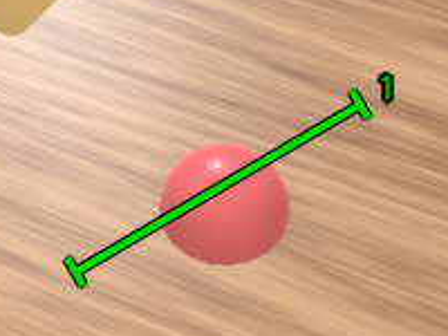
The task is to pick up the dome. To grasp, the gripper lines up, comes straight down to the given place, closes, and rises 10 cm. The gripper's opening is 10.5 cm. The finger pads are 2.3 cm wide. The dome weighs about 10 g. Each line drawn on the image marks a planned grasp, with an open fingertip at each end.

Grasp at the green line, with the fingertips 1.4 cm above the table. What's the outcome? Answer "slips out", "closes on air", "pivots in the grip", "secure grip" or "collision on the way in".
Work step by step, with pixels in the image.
Open fingertips: [75, 272] and [360, 104]
Way in: clear.
The fingers overlap it by 0.7 cm from their tips.
They meet a corner or a slope.
That's too steep for friction to hold.
Answer: slips out
